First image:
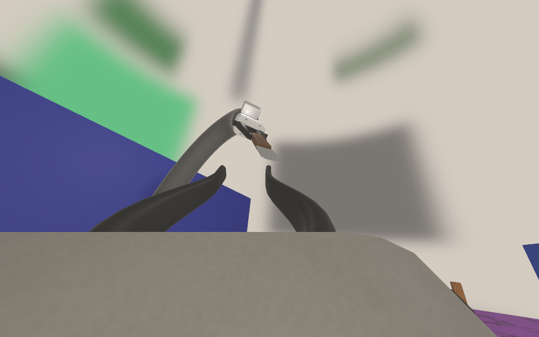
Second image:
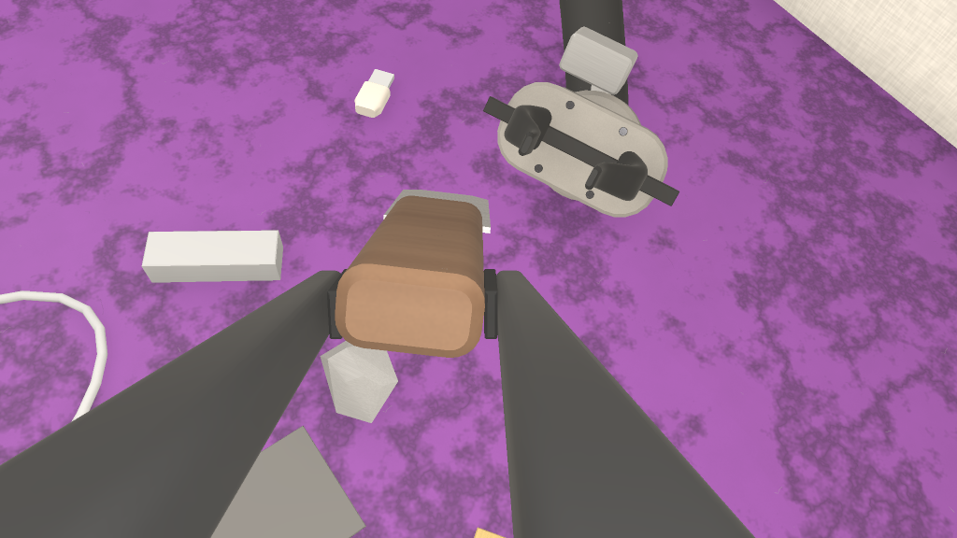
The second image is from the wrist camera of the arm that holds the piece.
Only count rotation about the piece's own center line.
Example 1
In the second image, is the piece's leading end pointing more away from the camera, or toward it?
away

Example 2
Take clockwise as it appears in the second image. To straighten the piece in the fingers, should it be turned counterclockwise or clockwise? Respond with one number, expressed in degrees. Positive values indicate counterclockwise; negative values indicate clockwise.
7
